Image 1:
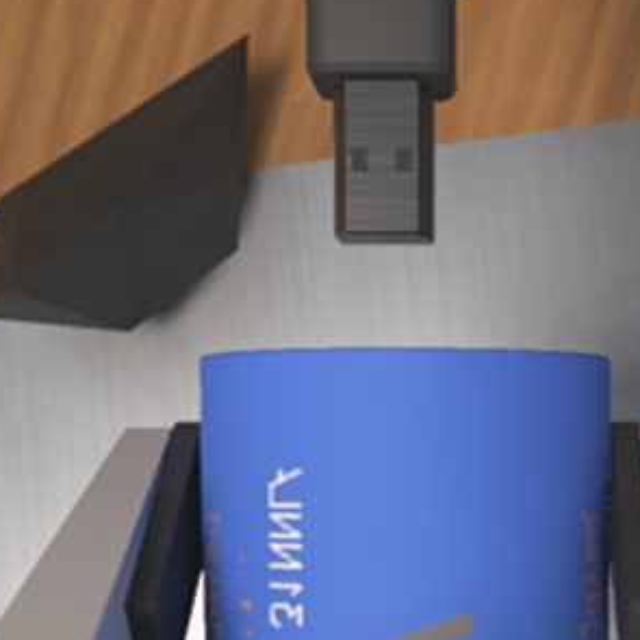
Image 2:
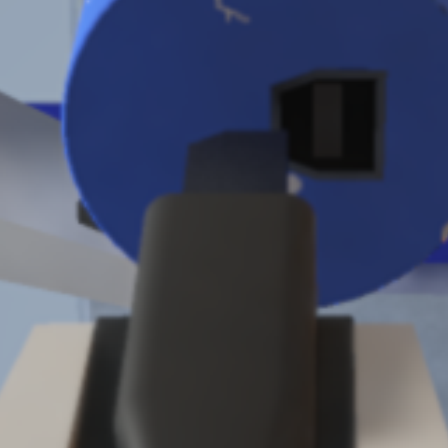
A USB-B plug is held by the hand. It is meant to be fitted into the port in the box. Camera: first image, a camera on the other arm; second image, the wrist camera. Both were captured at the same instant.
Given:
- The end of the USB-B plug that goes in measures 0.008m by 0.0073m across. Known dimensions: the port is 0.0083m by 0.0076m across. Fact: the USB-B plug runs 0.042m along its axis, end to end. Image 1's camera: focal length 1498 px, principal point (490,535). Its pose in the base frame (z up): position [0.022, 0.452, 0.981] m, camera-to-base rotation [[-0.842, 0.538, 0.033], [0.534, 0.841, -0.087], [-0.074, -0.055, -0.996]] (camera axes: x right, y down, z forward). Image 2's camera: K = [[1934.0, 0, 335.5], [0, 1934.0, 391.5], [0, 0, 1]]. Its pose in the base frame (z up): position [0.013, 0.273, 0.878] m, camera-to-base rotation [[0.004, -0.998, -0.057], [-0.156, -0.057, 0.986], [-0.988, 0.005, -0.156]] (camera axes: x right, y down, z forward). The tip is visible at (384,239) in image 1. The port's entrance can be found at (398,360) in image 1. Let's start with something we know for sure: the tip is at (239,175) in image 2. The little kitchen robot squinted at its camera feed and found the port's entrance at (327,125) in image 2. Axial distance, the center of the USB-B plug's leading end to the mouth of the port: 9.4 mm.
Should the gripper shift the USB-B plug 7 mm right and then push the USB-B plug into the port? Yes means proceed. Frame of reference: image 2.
Yes. It's already straight, so go ahead.
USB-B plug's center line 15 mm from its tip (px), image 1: (383,49)
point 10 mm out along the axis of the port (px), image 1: (398,241)
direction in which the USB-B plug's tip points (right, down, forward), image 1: [0.00, 1.00, 0.07]
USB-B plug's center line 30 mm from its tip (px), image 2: (221,416)
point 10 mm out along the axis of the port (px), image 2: (327,189)
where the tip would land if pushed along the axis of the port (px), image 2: (243,116)
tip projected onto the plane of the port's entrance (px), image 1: (385,356)
